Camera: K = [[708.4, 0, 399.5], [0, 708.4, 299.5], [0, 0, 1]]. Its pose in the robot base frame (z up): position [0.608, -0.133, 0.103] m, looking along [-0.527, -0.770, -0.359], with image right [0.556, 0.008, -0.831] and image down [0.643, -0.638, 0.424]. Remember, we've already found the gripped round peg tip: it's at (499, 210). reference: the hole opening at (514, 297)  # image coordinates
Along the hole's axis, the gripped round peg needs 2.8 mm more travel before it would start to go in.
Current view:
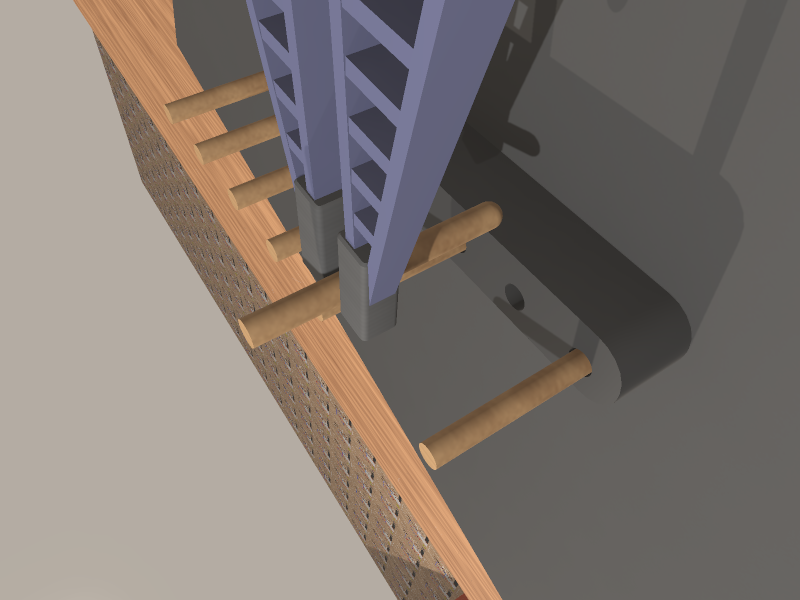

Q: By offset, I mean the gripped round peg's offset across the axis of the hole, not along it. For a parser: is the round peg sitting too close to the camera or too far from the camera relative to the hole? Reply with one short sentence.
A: It is too close to the camera.
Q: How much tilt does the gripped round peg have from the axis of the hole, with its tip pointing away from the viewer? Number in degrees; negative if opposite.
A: 0
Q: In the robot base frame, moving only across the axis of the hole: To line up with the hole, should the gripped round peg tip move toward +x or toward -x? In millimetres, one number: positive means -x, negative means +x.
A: -7
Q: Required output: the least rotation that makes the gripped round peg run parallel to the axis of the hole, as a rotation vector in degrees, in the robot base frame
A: [0, 0, 0]
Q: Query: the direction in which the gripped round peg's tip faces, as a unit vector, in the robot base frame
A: [0.00, 0.00, -1.00]
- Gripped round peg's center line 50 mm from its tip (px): (289, 312)
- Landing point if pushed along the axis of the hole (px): (509, 205)
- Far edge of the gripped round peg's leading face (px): (496, 212)
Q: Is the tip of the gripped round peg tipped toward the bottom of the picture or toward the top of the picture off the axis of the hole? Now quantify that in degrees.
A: 0°
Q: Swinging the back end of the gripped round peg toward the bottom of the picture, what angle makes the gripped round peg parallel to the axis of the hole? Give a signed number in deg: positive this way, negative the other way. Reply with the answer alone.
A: 0
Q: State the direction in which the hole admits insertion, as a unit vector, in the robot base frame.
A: [0.00, 0.00, -1.00]
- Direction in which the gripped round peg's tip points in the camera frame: [0.83, -0.43, 0.36]
